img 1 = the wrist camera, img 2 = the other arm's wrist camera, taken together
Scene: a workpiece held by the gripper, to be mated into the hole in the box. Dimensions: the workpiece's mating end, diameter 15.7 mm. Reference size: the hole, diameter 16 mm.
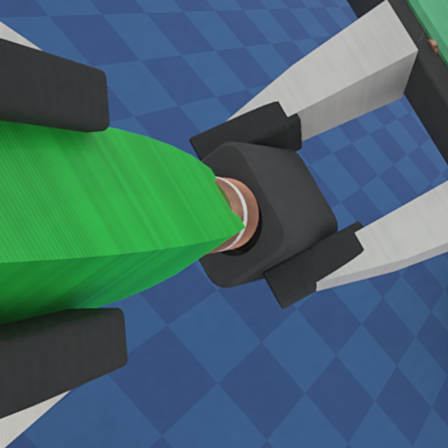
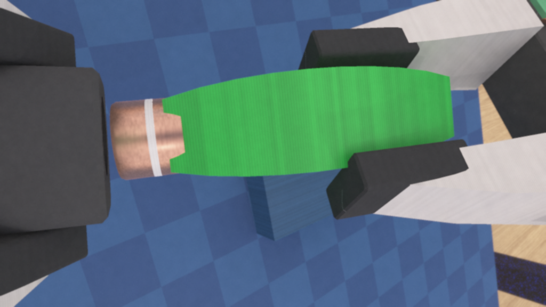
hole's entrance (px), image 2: (104, 136)
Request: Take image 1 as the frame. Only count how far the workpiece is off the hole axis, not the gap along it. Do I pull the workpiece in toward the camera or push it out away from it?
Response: Push it out away from the camera, 1 mm.
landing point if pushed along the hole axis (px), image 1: (233, 213)
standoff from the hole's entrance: 2 mm
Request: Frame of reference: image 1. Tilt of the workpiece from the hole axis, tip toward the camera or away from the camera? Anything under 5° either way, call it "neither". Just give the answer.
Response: away
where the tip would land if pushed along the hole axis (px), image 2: (104, 142)
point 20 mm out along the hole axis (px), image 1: (166, 226)
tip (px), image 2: (118, 141)
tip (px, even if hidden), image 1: (226, 213)
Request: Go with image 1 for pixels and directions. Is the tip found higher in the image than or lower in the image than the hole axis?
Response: higher
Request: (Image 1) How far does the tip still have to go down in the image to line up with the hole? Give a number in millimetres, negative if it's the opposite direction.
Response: 2
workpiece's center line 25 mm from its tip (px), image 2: (241, 128)
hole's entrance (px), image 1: (231, 220)
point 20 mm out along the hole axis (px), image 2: (204, 133)
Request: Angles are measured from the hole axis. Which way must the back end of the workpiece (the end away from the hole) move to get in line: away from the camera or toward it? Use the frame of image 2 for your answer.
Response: Away from the camera
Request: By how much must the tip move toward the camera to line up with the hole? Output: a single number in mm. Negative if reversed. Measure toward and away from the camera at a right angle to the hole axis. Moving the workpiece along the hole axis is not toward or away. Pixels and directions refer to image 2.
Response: -1
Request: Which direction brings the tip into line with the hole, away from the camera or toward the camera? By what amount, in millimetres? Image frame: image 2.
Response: 1 mm away
